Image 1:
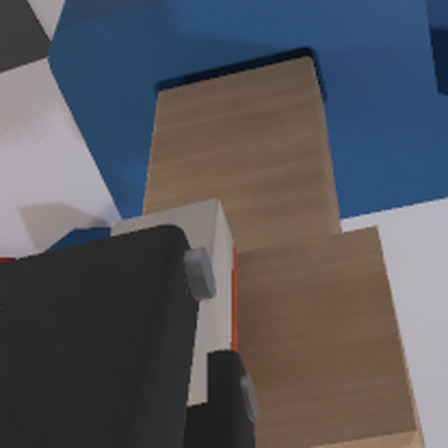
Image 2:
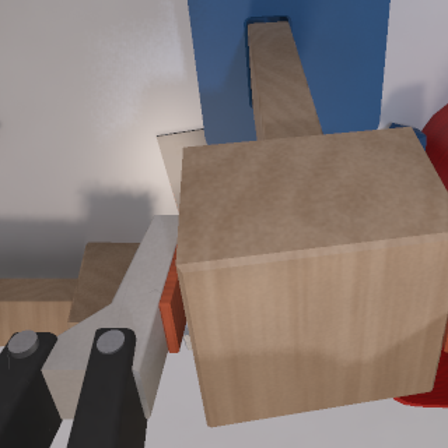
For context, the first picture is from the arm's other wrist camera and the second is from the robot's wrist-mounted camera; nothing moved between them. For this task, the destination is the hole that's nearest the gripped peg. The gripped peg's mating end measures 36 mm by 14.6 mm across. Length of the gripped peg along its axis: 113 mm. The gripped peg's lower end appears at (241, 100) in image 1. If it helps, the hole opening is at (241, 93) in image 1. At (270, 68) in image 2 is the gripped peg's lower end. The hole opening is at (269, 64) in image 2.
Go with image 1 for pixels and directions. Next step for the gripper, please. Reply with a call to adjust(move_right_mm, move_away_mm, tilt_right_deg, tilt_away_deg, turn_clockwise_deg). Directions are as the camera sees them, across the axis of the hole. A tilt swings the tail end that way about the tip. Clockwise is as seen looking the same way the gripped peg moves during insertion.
adjust(0.0, 0.0, 0, 0, 0)
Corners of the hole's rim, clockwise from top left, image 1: (156, 84), (311, 47), (324, 102), (176, 136)
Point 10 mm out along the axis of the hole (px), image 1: (241, 118)
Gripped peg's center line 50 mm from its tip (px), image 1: (242, 248)
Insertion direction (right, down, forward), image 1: [-0.01, -0.65, 0.76]
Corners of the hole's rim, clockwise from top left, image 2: (246, 20), (288, 17), (290, 104), (252, 107)
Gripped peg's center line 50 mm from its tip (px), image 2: (287, 149)
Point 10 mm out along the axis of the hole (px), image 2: (272, 77)
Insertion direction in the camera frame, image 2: [-0.17, -0.54, 0.82]
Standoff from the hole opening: 2.9 mm
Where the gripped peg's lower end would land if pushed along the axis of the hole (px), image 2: (269, 64)
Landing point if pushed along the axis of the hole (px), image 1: (241, 93)
